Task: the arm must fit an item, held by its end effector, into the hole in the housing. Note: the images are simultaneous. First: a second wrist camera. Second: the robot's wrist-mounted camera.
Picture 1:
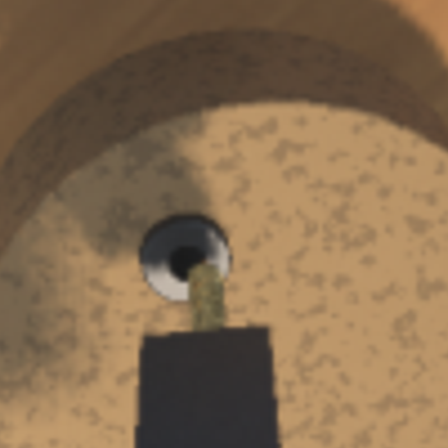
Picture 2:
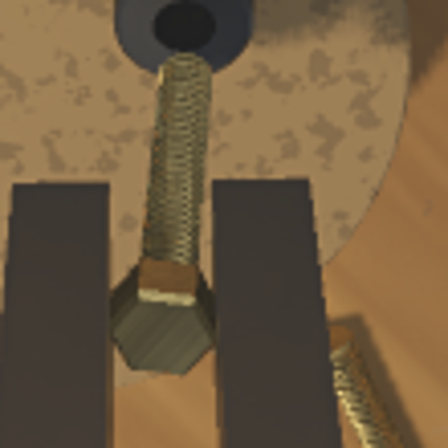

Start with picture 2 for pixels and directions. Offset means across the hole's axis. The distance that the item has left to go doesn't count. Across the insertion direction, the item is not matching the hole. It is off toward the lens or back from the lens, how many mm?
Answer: Back from the lens, 1.7 mm.

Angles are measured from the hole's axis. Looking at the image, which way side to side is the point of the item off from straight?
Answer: Right

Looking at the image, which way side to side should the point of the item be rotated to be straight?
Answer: Left

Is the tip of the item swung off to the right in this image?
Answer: Yes.

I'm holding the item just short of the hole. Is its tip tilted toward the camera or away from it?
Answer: Away from the camera.

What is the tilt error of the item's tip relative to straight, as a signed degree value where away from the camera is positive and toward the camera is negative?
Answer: +6.5°
